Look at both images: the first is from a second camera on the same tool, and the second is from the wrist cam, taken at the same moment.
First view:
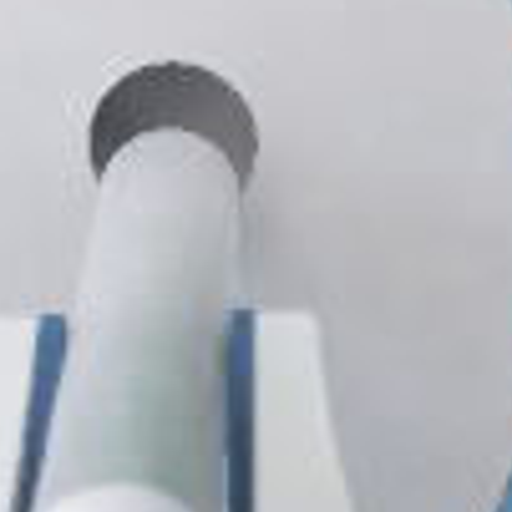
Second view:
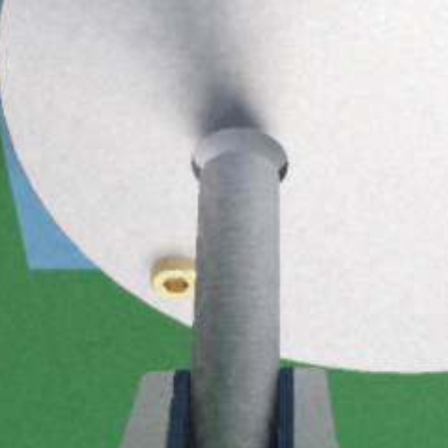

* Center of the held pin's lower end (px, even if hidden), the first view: (170, 190)
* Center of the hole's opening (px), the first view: (173, 144)
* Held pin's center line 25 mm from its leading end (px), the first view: (154, 314)
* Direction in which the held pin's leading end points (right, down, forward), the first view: [-0.01, -0.35, 0.94]
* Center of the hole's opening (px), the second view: (239, 163)
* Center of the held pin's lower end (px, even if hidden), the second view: (239, 172)
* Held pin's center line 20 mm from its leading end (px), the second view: (236, 300)
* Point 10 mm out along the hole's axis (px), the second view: (238, 223)
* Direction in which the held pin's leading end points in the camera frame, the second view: [-0.02, -0.79, 0.61]
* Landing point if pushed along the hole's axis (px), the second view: (239, 150)
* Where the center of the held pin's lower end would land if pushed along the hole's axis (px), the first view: (172, 174)
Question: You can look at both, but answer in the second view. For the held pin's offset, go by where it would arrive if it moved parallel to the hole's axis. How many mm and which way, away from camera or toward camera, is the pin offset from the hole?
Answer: 2.3 mm toward the camera.
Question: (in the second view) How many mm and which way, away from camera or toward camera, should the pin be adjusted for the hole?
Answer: 2.3 mm away from the camera.
